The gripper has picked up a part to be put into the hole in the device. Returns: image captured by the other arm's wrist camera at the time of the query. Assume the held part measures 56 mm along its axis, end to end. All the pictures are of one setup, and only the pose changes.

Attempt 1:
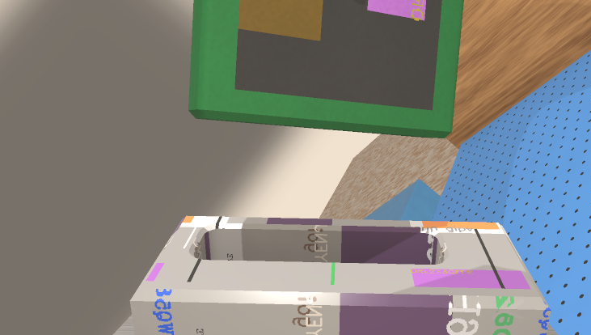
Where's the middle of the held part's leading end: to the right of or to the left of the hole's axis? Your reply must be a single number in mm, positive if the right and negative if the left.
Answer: 1.2
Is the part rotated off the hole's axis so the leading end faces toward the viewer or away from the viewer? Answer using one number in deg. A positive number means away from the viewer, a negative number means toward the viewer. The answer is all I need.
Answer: -17
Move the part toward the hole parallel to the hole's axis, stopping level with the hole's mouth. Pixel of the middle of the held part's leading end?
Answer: [325, 263]
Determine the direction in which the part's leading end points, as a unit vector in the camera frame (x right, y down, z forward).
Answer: [-0.07, 0.99, 0.09]

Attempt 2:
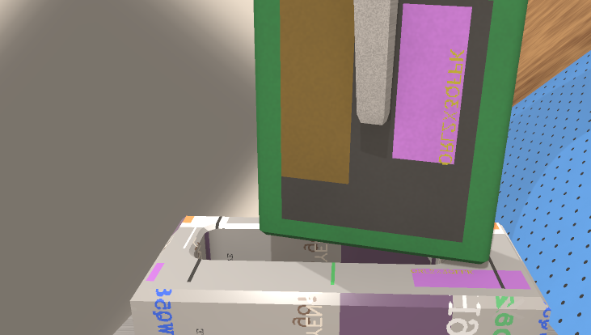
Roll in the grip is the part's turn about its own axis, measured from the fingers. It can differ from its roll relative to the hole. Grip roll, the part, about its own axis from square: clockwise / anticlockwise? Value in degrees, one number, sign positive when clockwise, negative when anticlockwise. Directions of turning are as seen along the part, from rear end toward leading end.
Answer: -7
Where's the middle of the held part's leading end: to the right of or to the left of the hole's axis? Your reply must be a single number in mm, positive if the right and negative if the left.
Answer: 11.5
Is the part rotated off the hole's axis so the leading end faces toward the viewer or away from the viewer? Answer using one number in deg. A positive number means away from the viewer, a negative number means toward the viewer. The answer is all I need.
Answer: 0
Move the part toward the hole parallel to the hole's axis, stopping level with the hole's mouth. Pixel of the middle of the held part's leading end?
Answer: [372, 244]
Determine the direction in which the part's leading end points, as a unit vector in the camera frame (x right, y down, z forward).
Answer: [-0.03, 0.92, 0.38]
